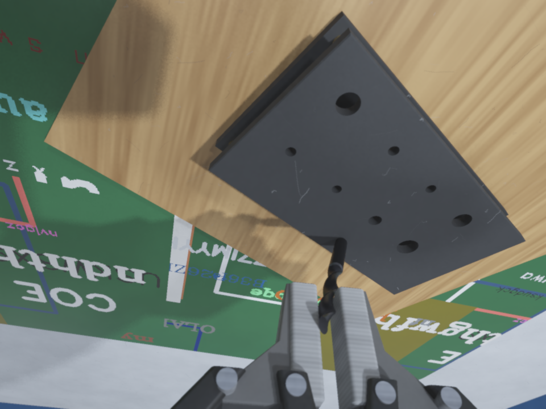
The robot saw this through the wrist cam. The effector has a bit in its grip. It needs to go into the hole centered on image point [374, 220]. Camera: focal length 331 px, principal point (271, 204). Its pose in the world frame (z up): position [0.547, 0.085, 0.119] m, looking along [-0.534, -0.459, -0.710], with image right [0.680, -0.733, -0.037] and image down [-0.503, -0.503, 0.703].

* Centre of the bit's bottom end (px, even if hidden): (341, 242)
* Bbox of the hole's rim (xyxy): [368, 216, 381, 225]
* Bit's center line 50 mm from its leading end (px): (328, 302)
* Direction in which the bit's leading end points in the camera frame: [0.27, -0.23, 0.94]
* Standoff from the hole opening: 1 mm
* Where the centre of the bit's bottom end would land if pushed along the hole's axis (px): (340, 240)
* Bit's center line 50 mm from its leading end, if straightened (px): (358, 366)

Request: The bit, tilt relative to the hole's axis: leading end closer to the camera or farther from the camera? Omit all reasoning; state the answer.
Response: Farther

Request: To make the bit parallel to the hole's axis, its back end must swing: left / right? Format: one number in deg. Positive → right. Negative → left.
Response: 5

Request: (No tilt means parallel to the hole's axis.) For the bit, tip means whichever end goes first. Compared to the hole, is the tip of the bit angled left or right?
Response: Right.

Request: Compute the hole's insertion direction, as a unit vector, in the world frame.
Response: [0.00, 0.00, -1.00]

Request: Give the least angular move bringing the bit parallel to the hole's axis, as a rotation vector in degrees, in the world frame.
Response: [31, -12, 0]

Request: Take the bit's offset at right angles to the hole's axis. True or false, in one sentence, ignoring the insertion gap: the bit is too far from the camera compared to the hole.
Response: True, it is too far from the camera.

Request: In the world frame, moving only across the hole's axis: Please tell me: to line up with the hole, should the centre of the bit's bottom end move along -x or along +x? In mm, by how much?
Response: +x, 18 mm

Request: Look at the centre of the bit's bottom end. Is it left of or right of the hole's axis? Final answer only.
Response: Left
